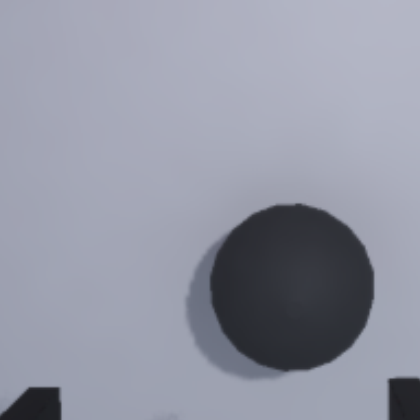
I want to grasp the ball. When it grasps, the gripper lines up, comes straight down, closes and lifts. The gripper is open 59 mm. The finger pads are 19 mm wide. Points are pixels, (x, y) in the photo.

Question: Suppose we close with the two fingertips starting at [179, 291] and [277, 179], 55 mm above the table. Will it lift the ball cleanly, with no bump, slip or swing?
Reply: No
